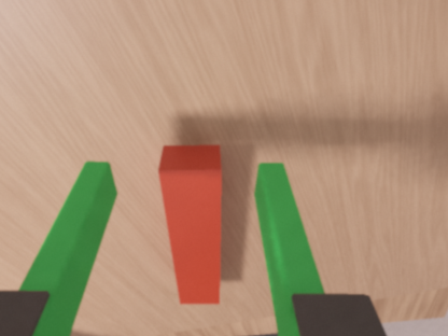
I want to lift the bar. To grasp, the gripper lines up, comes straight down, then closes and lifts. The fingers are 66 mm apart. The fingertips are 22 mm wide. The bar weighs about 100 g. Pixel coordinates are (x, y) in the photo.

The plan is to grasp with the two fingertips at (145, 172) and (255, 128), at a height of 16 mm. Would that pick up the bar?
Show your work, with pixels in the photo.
Way in: clear.
The fingers overlap it by 6 mm from their tips.
They only catch its edge, so the first finger pushes it aside.
Answer: No.
